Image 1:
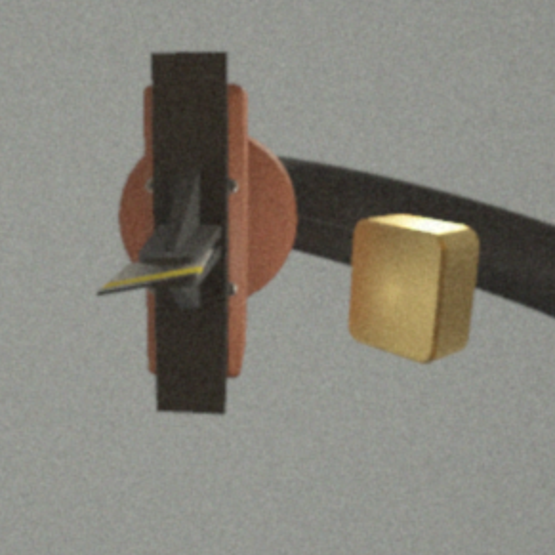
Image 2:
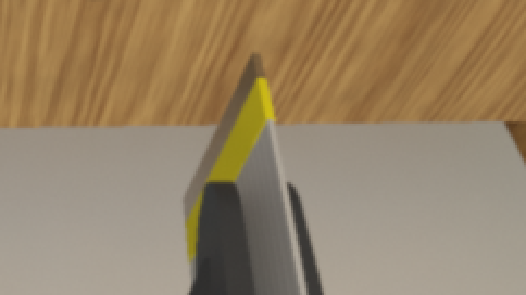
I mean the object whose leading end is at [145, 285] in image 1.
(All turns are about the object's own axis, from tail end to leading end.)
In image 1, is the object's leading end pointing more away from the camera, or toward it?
Toward

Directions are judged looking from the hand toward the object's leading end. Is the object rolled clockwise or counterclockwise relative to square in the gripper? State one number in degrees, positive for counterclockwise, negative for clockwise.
-12

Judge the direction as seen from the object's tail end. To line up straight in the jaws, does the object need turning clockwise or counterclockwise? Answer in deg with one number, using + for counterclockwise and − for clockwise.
12

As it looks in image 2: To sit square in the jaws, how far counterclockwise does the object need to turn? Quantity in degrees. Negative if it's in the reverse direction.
12
